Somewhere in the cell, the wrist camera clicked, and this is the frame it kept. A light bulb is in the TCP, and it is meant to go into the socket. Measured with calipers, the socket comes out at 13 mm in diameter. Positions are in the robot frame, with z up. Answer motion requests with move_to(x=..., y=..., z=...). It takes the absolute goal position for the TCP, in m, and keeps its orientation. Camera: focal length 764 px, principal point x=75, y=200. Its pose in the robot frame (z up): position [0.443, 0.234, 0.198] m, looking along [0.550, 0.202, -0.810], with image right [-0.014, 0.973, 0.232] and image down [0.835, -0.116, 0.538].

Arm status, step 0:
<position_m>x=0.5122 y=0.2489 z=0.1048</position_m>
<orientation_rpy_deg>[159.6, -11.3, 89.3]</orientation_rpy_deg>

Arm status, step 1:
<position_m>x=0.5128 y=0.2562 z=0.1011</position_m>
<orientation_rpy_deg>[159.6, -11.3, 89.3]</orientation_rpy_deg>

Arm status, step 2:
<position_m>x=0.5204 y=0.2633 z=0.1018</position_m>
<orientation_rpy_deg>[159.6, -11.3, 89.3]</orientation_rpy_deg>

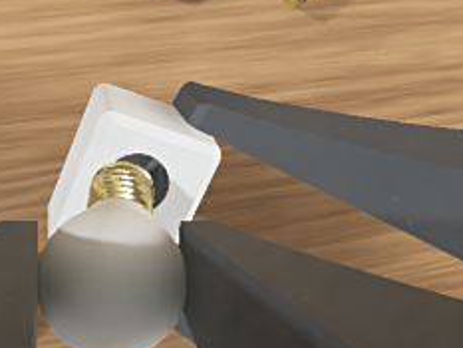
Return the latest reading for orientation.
[159.6, -11.3, 89.3]

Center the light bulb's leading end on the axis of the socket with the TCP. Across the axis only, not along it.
move_to(x=0.5218, y=0.2663, z=0.1026)

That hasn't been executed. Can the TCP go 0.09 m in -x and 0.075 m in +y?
move_to(x=0.4304, y=0.3383, z=0.1018)
